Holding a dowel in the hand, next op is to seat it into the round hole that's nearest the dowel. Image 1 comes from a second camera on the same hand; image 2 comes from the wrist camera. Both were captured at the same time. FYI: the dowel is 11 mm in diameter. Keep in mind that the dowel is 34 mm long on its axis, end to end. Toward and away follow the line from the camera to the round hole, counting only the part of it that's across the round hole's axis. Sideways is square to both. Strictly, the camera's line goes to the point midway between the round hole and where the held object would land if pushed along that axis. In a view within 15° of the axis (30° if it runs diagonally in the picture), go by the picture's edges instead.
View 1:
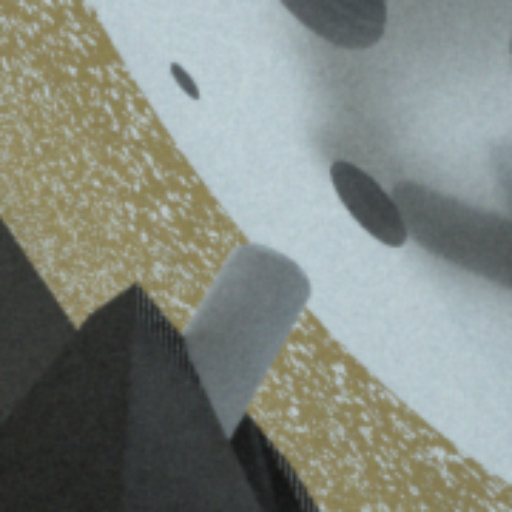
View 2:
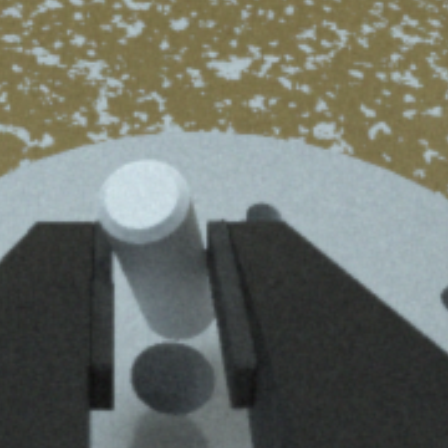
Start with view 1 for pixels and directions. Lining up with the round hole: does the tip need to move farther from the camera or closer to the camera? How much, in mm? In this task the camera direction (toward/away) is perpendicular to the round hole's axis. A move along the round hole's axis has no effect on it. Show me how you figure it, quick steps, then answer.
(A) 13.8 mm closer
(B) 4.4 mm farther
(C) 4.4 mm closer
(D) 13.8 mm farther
View 1: tip at (276, 263), round hole at (367, 204)
View 2: tip at (181, 308), round hole at (173, 377)
Let g be the gap along the axis, d the offset away from view 1's camera, and s the offset downward in view 1
s ≈ -1.7 mm
In view 1 it looks 12.9 mm out along the axis: 0.93 g + 0.37 d = 12.9
In view 2 it looks -1.6 mm across the axis (right is positive): -0.66 d - 0.75 s = -1.6
Solving: g = 12.1 mm, d = 4.4 mm
=> C
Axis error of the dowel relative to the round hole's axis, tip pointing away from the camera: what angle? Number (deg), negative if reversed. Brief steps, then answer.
If it were straight, the dowel would be seen about 74° from end-on
It's seen about 71° from end-on
Its back end leans 74 - 71 = 3° closer to the camera, so its tip points farther from the camera
=> 3
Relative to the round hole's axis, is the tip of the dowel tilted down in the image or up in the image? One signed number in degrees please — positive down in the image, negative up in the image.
-20
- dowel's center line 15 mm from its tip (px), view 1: (214, 369)
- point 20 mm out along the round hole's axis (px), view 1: (242, 310)
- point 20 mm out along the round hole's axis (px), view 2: (194, 304)
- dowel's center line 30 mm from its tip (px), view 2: (147, 212)
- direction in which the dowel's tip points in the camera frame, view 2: [0.20, 0.62, 0.76]
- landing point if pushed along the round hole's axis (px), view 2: (169, 351)
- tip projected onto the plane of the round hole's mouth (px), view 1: (348, 202)
